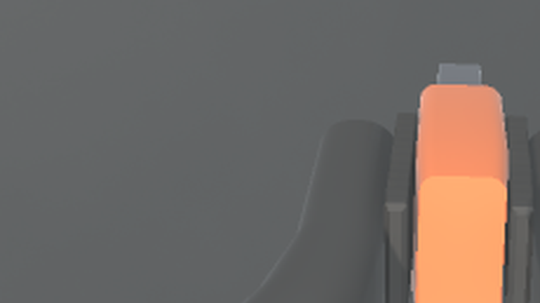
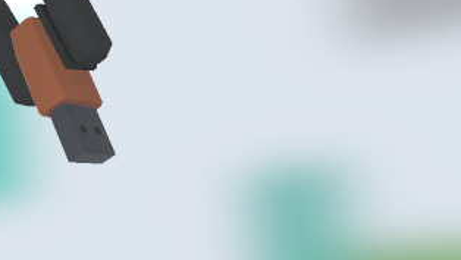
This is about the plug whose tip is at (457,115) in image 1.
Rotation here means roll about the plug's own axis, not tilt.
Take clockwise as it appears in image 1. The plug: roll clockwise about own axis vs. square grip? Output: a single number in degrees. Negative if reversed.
1

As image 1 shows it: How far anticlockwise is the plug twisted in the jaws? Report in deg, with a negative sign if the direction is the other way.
-1
